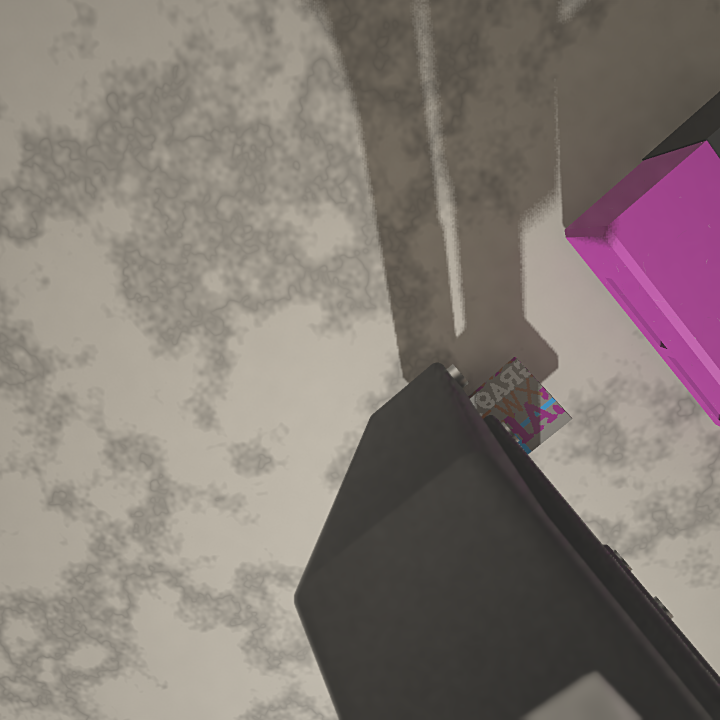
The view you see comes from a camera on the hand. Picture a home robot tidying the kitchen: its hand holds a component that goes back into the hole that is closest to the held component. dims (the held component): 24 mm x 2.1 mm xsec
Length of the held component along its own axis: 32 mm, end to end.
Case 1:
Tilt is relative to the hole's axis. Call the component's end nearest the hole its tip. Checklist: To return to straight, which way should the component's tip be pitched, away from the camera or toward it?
The tip should be pitched 2° away from the camera.
